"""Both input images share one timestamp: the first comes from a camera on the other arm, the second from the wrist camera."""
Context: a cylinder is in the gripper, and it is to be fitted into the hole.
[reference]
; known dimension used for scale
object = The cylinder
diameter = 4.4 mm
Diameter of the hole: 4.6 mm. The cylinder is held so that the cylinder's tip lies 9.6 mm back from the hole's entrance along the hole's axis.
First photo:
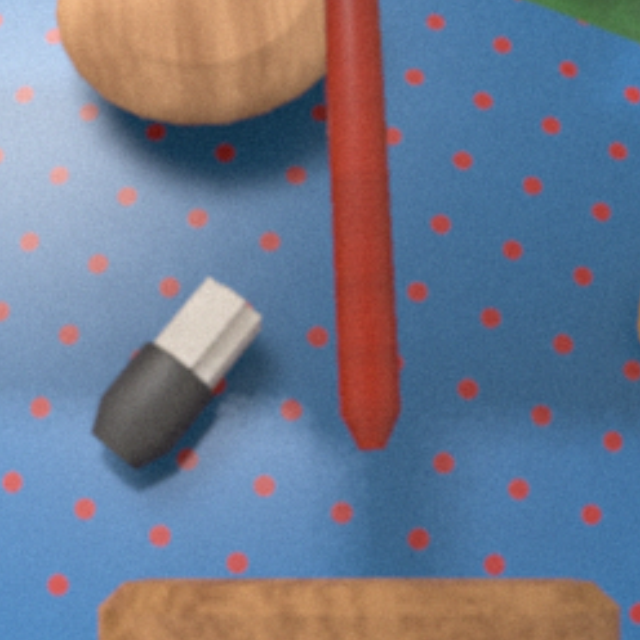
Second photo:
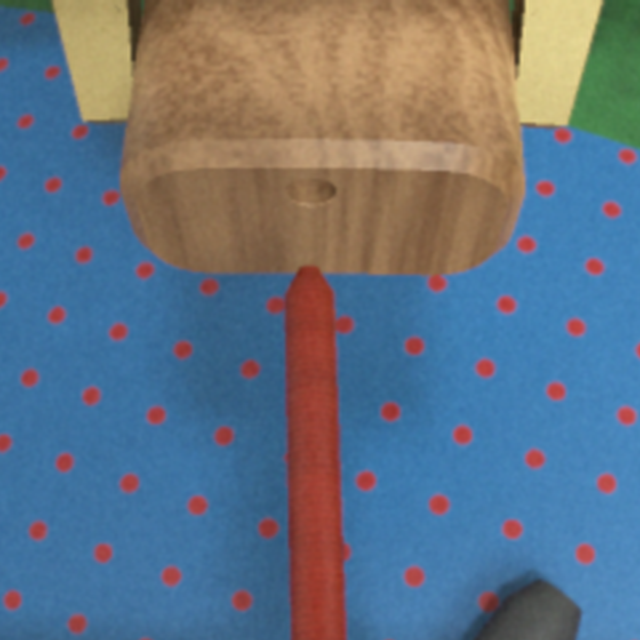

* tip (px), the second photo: (308, 270)
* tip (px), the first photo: (372, 449)
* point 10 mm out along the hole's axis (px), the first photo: (372, 446)
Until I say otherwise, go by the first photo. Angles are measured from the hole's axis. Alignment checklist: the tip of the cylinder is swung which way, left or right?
right
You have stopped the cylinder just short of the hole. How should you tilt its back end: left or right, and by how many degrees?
Right, 2°
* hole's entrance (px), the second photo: (311, 192)
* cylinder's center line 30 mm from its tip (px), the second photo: (317, 604)
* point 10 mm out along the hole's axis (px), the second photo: (308, 284)
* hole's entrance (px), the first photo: (372, 584)
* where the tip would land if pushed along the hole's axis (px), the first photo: (372, 585)
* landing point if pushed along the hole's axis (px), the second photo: (311, 180)
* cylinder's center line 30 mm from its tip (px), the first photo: (354, 60)
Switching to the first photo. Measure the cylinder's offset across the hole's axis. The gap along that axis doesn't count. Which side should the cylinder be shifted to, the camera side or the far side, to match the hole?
The far side, 2.0 mm.
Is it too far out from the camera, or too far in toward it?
Too far in toward the camera, 2.0 mm.
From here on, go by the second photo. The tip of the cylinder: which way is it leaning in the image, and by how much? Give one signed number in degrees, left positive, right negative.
2°
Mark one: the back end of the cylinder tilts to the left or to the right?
right
